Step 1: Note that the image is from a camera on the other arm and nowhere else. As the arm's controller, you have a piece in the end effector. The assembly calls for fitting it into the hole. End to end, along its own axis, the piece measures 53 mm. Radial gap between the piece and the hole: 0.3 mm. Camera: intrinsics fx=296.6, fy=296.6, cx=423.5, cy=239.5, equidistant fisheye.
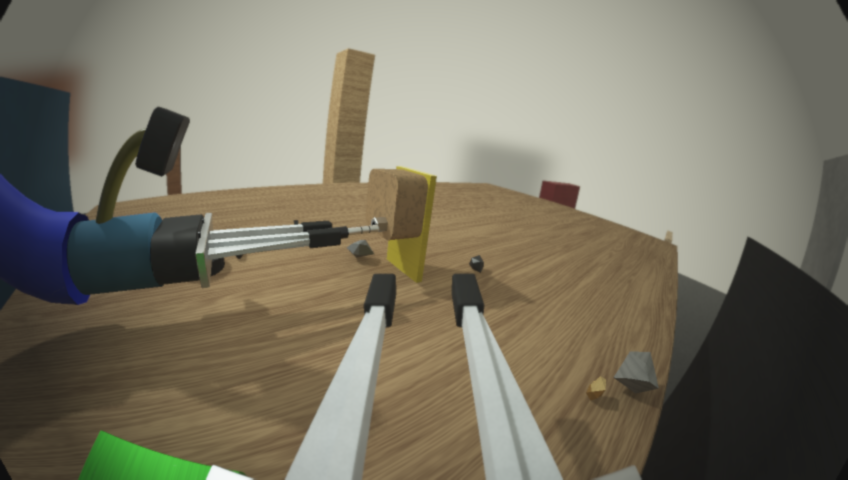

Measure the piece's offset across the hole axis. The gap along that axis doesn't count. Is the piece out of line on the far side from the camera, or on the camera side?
On the camera side, 8.9 mm.
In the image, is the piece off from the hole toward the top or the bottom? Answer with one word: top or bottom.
bottom
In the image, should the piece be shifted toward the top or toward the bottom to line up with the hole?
Toward the top
